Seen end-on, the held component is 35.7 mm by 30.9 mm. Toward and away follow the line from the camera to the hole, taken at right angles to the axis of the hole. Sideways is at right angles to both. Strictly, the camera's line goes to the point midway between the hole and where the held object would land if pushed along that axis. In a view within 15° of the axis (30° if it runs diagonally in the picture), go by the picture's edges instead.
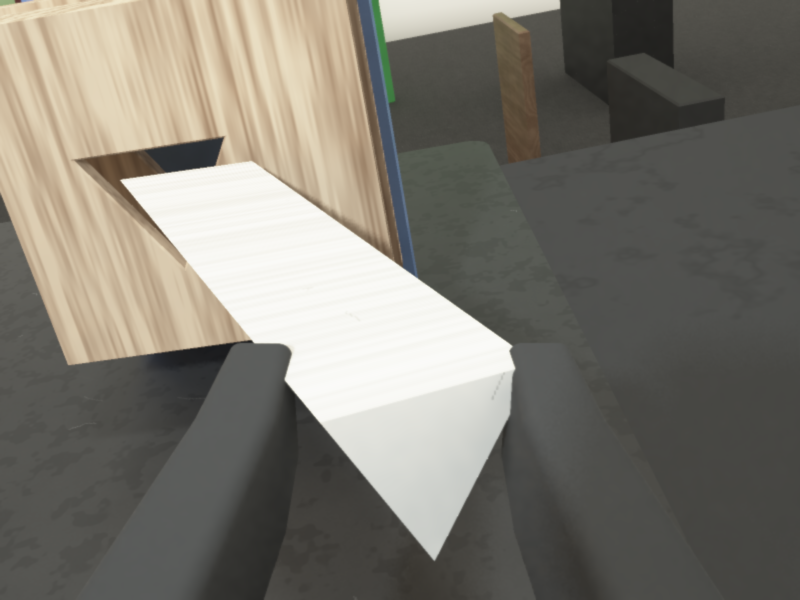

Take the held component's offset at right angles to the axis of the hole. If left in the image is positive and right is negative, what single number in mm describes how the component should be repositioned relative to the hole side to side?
+9.6 mm
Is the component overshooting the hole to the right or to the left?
right
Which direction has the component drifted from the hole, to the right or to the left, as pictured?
It has drifted to the right.
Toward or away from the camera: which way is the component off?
Toward the camera
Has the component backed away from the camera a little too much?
No
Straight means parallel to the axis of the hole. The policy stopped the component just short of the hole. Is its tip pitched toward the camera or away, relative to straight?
Its tip is pitched away from the camera.
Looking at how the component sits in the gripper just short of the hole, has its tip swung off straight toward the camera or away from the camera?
Its tip has swung 19° away from the camera.
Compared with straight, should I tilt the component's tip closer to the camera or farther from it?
Closer to the camera.
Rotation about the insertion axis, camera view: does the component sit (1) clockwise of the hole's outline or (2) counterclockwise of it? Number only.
1
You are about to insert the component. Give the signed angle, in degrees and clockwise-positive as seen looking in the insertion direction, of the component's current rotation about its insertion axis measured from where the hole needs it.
+9°
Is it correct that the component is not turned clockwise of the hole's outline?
No
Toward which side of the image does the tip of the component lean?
Left
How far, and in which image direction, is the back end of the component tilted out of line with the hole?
20° to the right
